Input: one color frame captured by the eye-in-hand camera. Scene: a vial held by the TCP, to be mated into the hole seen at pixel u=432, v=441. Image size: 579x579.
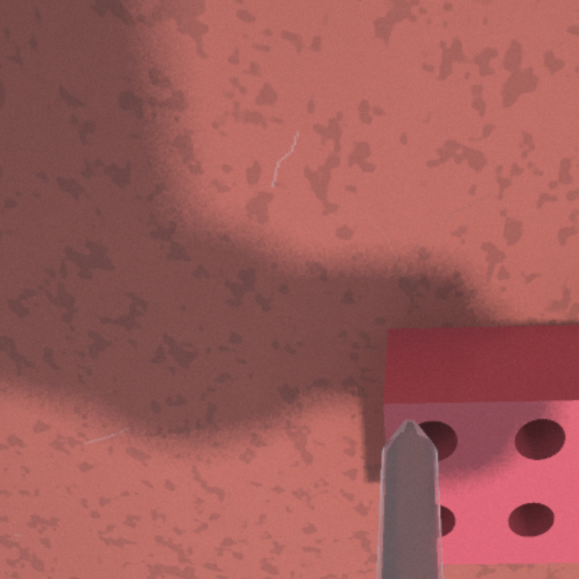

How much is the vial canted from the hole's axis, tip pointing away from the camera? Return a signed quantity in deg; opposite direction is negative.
-4
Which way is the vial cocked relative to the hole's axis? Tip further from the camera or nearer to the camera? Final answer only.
nearer
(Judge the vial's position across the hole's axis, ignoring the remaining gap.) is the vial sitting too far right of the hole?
no
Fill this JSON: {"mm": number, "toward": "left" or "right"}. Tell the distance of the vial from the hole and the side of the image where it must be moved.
{"mm": 5.7, "toward": "right"}
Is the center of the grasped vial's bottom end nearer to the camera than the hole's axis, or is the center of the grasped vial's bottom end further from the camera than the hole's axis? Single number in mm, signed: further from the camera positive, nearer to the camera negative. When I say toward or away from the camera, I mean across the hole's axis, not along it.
-12.4
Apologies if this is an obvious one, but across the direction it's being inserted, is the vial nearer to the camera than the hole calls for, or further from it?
nearer
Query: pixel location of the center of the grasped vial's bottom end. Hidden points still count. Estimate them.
(409, 424)
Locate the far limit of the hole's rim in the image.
(432, 461)
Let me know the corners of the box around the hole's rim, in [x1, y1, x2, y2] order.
[407, 420, 457, 461]
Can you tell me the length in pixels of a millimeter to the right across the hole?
3.8
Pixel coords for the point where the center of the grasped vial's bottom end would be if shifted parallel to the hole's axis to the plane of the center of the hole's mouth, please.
(409, 402)
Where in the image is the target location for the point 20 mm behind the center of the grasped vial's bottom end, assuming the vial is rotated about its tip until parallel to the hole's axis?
(409, 474)
